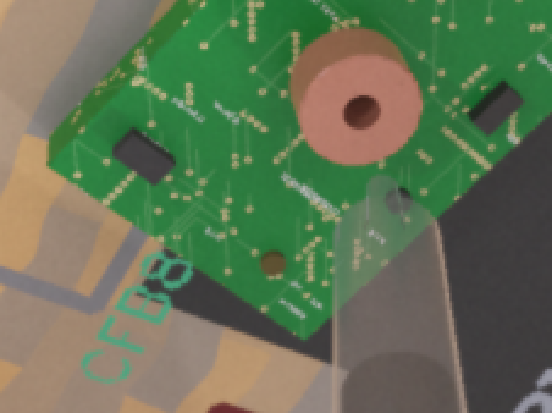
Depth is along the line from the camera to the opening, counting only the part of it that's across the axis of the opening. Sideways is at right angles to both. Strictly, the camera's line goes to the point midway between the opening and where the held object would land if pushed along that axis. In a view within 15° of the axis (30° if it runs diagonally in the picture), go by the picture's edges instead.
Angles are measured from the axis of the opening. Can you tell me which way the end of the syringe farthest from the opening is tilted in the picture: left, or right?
Left
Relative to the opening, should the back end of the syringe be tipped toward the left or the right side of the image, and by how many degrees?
Toward the right side, 10 degrees
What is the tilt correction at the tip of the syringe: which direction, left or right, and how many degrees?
Left, 10°
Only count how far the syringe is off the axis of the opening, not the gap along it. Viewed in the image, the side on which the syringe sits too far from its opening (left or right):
Left
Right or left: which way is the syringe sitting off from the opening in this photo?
left
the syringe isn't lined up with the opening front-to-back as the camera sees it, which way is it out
back, away from the camera
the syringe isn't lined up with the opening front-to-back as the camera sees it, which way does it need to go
forward, toward the camera
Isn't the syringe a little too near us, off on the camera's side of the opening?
No
